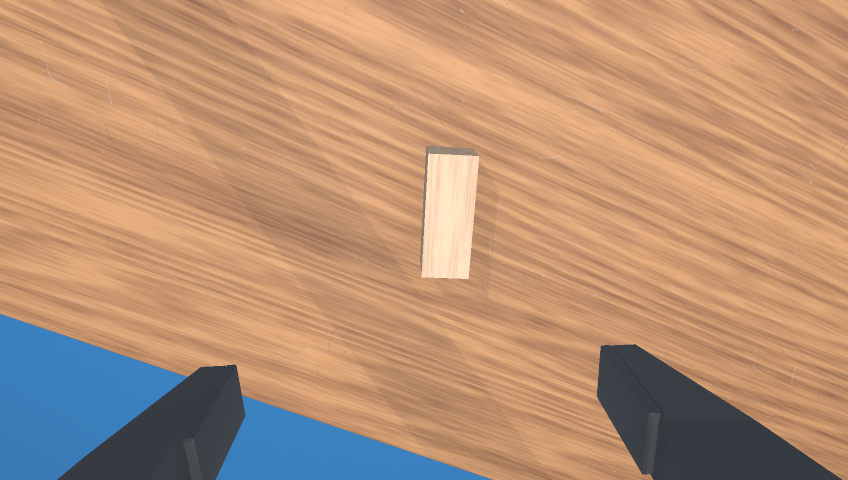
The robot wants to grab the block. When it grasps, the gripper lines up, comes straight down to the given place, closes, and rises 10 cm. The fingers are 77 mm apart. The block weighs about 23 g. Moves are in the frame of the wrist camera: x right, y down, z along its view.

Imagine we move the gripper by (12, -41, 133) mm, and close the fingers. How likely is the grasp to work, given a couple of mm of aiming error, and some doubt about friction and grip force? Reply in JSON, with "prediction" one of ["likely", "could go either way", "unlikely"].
{"prediction": "unlikely"}

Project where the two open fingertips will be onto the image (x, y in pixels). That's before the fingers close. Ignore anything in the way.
(366, 221) and (528, 213)

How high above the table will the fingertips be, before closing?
30 mm

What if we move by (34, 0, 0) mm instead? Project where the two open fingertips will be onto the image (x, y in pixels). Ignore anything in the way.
(402, 389) and (755, 370)

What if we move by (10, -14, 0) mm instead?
(287, 323) and (642, 305)
